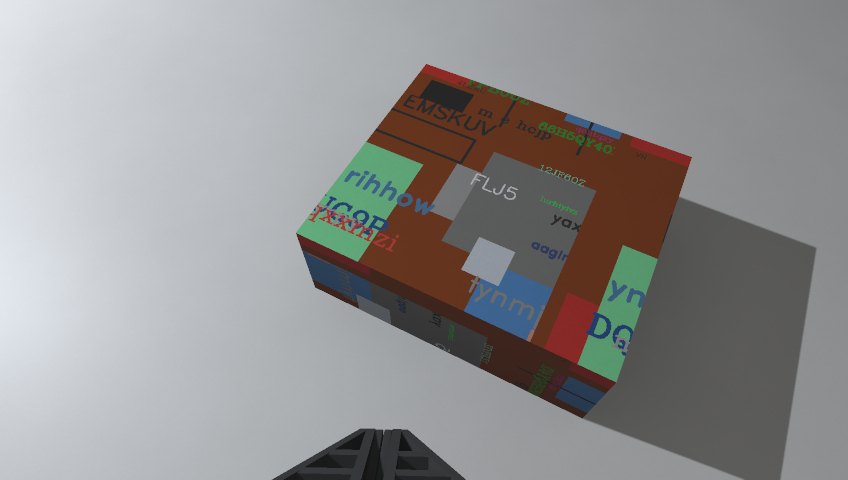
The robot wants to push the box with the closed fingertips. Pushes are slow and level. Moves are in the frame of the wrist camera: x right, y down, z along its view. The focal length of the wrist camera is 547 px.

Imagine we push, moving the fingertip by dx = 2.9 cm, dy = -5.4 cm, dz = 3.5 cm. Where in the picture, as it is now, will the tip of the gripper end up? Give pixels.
[485, 230]

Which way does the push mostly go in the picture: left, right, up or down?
up

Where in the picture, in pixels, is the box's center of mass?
[496, 224]

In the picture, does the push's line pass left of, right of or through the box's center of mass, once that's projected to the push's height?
Through it

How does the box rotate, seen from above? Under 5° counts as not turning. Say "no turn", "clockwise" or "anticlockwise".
no turn
